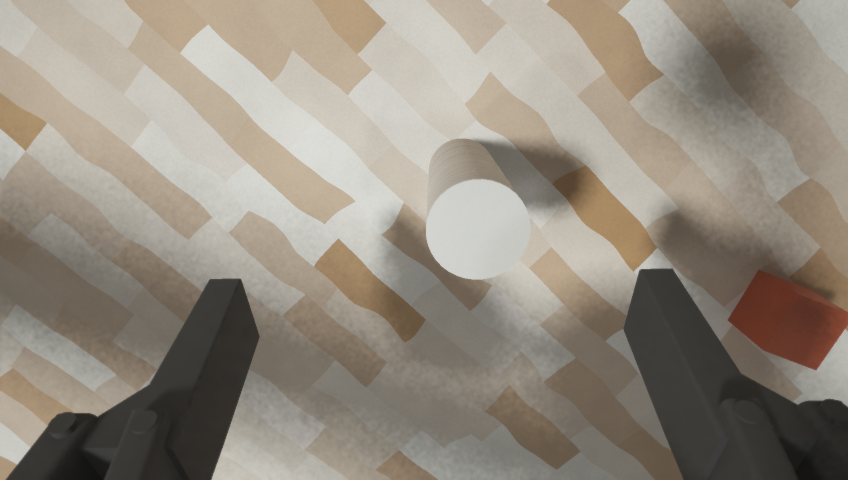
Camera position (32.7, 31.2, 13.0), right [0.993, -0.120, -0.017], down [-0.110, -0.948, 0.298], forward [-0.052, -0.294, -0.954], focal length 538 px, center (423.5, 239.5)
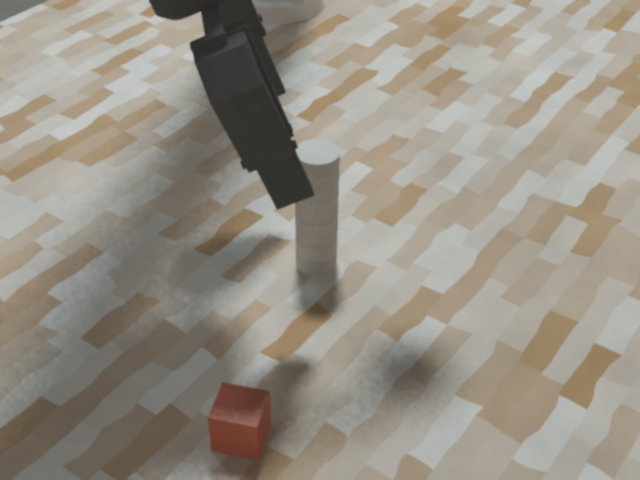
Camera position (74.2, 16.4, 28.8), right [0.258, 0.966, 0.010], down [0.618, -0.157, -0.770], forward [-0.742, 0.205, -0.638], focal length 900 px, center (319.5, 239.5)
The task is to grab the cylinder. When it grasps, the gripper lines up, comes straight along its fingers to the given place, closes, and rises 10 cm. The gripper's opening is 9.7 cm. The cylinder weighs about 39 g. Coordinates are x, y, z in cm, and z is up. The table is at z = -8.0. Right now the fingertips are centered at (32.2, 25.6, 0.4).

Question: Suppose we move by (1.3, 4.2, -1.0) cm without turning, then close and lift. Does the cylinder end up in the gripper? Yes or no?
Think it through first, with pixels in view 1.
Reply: Open fingertips: (277, 135) and (666, 123)
Their height above the table: 7.3 cm
Way in: clear.
The fingers overlap it by 1.4 cm from their tips.
They only catch its edge, so the first finger pushes it aside.
Answer: No

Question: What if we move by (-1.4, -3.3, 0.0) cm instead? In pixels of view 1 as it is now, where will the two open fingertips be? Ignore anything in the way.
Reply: (227, 421) and (579, 415)

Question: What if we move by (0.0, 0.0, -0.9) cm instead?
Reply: (260, 296) and (618, 288)

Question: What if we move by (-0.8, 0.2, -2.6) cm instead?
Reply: (253, 270) and (574, 262)

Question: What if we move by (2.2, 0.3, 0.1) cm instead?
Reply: (330, 290) and (721, 281)
